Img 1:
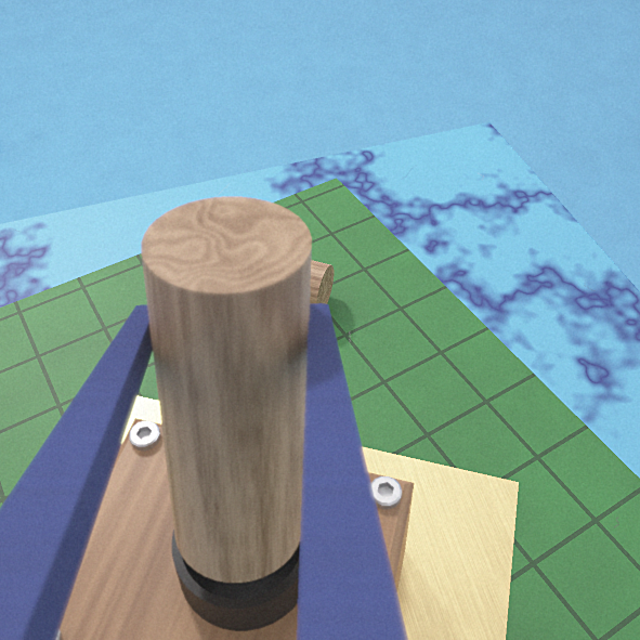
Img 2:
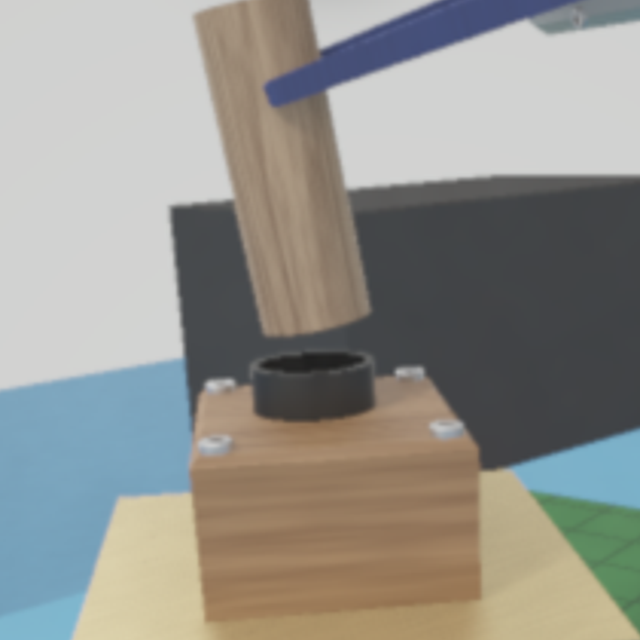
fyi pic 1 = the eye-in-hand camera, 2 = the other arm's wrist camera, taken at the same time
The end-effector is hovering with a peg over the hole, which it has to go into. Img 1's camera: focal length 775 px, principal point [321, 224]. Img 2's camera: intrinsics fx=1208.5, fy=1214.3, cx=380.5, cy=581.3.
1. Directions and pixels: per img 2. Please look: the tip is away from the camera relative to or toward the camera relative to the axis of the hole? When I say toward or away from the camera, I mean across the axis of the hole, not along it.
Away
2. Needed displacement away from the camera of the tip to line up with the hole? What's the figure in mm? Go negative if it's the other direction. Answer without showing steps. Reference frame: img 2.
-1
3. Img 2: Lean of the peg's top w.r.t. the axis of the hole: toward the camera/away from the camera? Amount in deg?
0 deg
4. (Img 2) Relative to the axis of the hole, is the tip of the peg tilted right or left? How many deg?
8 deg right
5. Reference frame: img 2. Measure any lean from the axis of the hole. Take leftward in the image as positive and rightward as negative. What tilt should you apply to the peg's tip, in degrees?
8°
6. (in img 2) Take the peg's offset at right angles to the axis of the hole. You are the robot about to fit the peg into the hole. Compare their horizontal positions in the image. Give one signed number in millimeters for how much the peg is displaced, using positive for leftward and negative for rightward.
-2 mm
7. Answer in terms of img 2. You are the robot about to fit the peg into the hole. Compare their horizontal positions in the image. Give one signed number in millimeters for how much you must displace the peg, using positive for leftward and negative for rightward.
+2 mm
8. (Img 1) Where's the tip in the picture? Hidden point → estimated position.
[239, 523]
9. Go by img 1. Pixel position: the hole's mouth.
[242, 535]
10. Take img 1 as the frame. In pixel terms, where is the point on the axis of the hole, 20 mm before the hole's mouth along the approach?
[233, 481]
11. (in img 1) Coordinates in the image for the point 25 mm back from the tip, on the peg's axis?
[235, 429]
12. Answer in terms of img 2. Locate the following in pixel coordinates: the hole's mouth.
[312, 362]
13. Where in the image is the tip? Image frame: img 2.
[317, 321]
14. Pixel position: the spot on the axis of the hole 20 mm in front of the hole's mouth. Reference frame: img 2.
[305, 268]
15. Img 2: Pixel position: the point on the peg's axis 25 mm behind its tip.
[292, 202]
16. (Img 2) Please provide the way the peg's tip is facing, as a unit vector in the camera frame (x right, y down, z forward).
[0.19, 0.91, 0.37]
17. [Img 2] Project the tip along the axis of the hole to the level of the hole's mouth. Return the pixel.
[319, 361]
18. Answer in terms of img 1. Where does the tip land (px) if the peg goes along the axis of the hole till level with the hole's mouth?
[242, 544]
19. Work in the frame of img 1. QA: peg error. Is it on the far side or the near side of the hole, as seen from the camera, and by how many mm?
Near side, 2 mm
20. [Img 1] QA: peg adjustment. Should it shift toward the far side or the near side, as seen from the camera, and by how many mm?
Far side, 2 mm
